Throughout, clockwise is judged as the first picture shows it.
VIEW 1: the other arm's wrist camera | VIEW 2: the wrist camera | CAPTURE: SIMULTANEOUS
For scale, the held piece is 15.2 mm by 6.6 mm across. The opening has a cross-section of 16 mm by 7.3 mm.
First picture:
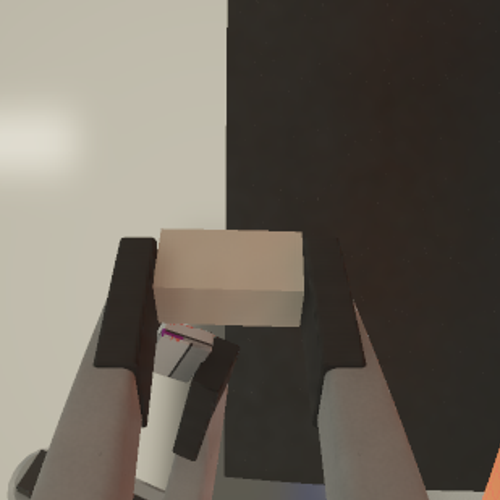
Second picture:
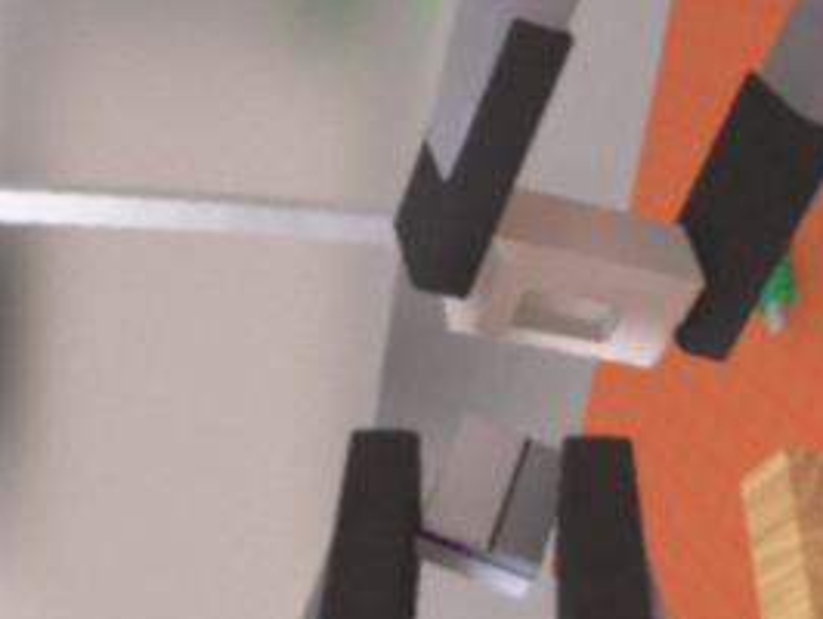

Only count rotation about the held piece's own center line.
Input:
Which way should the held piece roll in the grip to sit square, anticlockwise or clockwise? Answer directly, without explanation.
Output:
Clockwise
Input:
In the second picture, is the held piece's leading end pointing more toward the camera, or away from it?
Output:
Away
